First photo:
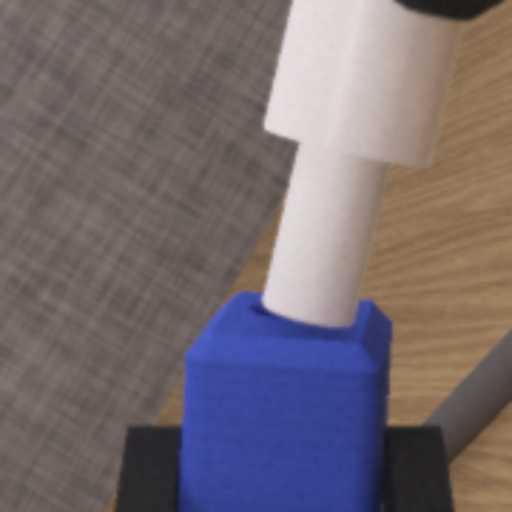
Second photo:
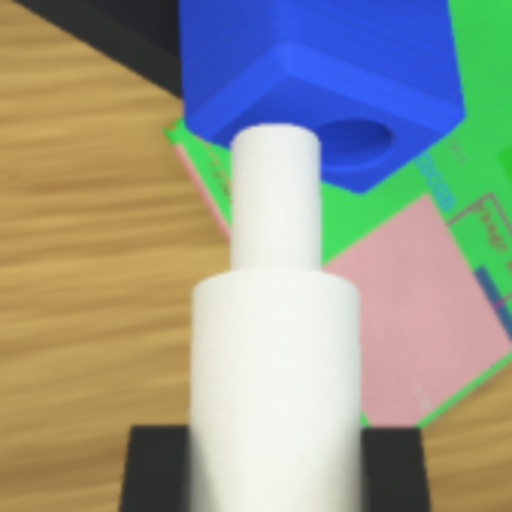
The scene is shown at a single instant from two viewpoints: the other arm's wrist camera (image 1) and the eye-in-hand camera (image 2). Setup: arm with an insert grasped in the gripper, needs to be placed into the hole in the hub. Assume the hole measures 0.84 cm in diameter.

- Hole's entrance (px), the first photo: [300, 309]
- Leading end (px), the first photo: [307, 314]
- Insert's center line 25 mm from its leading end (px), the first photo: [374, 31]
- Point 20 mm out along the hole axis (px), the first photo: [310, 90]
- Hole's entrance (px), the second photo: [348, 146]
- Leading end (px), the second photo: [275, 141]
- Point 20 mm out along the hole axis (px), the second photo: [369, 337]
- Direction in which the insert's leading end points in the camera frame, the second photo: [0.01, -0.91, 0.41]
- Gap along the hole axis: 1.2 mm
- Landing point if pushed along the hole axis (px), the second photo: [275, 130]
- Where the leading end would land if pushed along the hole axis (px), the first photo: [306, 328]
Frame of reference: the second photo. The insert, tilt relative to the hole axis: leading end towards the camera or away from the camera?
Towards
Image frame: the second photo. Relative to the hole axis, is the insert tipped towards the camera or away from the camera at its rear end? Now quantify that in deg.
Away, 10°
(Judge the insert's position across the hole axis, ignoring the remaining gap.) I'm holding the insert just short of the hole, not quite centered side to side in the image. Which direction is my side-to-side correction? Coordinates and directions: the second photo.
Rightward.
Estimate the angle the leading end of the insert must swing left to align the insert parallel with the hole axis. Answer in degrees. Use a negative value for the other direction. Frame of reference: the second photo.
5
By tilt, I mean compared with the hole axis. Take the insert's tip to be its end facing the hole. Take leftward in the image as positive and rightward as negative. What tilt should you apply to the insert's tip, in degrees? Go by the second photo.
5°
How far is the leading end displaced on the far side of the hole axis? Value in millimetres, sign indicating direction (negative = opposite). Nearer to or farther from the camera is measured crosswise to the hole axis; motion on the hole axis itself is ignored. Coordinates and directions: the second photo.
-4.0
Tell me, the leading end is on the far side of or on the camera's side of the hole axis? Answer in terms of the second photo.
Camera's side
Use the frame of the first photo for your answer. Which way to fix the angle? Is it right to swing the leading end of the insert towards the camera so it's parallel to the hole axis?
No
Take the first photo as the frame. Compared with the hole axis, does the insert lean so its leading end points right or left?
Left
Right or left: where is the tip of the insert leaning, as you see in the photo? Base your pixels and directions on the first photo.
left
